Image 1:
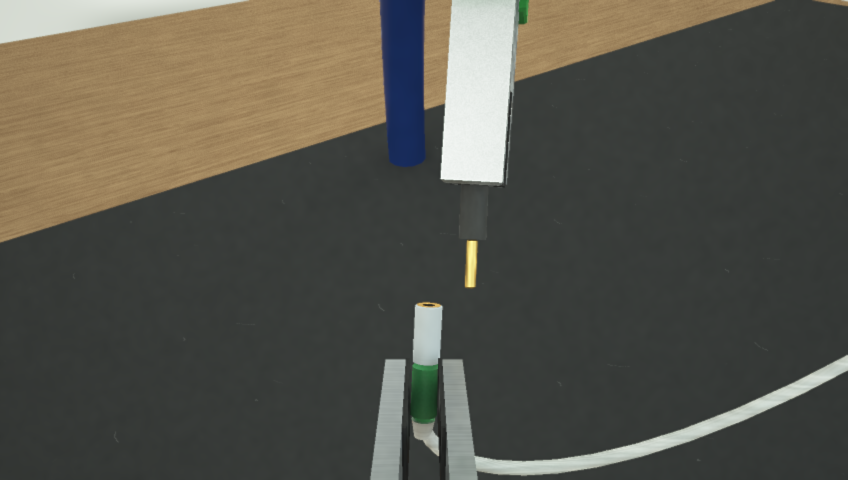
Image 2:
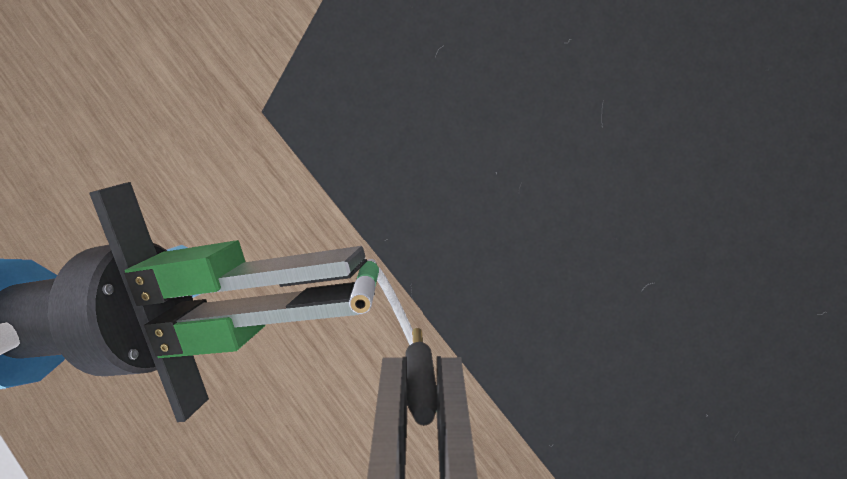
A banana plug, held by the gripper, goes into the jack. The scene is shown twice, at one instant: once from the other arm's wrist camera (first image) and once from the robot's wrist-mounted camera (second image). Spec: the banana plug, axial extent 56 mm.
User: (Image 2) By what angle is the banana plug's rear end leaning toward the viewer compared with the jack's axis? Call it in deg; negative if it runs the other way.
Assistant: 1.4
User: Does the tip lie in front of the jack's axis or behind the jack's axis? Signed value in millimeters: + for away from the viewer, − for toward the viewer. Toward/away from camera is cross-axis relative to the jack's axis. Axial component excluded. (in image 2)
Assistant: 7
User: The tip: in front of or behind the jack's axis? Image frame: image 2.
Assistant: Behind
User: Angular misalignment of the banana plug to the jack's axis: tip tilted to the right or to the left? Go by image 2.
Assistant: Left
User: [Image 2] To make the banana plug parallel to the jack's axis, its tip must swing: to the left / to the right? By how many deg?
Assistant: 3.0 deg right
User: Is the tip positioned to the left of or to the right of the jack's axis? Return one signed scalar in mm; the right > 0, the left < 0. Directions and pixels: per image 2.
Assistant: 24
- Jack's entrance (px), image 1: (428, 305)
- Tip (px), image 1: (470, 288)
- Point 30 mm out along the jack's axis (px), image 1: (433, 214)
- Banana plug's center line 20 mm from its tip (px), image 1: (472, 233)
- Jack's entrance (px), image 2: (359, 304)
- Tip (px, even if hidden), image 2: (416, 332)
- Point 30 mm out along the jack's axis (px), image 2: (350, 340)
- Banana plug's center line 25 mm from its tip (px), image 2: (419, 364)
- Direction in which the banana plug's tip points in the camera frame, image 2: [-0.05, -0.29, 0.96]
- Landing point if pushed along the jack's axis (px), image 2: (416, 328)
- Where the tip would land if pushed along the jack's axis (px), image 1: (469, 296)
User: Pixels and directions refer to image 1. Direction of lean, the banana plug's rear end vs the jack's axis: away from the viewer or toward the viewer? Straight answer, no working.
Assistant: Away
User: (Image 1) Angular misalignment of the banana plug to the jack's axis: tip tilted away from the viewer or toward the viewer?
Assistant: Toward
